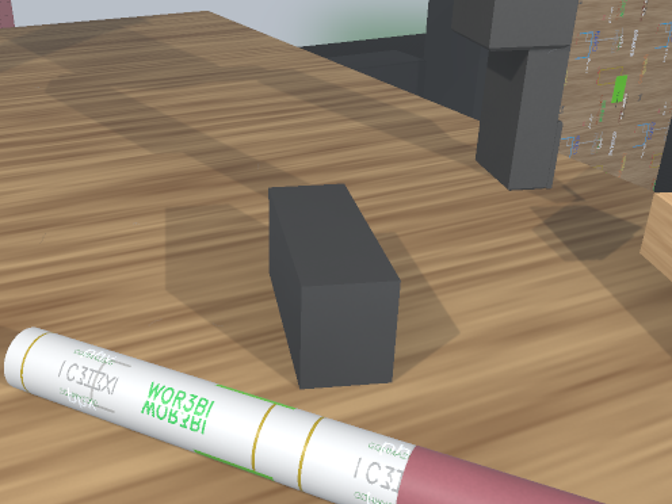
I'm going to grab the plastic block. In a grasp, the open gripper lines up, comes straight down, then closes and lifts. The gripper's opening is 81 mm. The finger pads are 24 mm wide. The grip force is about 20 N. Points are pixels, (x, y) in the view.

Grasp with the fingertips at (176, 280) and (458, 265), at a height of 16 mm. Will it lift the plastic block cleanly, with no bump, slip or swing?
Yes.
